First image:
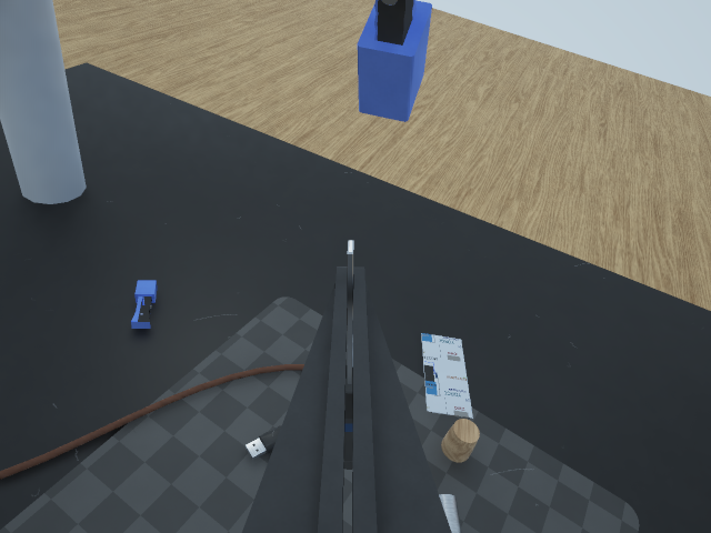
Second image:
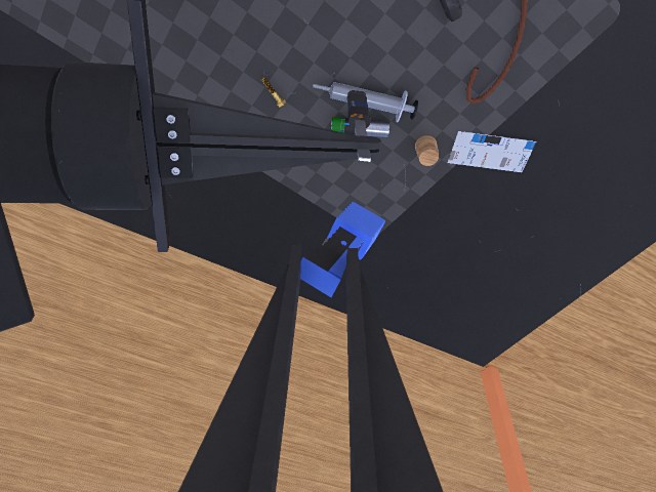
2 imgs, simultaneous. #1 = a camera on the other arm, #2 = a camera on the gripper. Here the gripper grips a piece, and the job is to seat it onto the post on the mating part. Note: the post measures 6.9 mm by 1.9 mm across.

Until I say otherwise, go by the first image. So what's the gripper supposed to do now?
Tilt the piece's tail end 22° to the far side, pivoting on its leading end. Twist it 16° counterclockwise, as seen from its tail end. Move the piece 10.0 mm left and 1.1 mm to the far side. Then slide it straight on.

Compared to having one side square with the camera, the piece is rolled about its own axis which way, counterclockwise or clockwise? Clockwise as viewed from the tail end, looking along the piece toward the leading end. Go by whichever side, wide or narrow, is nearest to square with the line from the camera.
clockwise

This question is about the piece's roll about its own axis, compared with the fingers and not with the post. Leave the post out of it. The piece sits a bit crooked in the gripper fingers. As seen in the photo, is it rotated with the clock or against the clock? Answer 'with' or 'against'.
with

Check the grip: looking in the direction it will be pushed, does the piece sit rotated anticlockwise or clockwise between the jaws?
It sits rotated clockwise between the jaws.

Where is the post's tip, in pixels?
(350, 246)

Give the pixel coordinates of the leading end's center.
(391, 92)

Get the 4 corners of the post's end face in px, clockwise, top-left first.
(348, 239), (353, 239), (352, 252), (348, 252)

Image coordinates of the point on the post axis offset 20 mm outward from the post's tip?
(351, 192)

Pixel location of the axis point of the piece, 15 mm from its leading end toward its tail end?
(394, 41)

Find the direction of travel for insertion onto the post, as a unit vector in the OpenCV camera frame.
[-0.01, 0.75, 0.66]

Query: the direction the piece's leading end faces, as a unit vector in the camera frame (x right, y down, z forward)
[0.02, 0.45, 0.89]

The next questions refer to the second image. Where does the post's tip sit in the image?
(364, 159)

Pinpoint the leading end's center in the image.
(363, 221)

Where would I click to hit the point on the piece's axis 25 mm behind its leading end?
(344, 244)

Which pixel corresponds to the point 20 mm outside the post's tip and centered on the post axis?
(366, 174)

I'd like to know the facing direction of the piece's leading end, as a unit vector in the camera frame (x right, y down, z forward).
[0.38, -0.43, 0.82]

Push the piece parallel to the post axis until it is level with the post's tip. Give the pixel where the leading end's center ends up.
(359, 176)

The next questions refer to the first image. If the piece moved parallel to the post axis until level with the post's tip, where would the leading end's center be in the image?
(382, 249)

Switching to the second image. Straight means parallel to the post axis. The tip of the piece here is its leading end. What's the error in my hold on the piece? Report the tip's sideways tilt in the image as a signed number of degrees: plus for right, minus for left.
21°

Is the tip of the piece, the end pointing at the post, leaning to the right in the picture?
Yes

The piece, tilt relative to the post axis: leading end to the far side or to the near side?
far side

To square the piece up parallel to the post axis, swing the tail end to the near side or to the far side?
far side
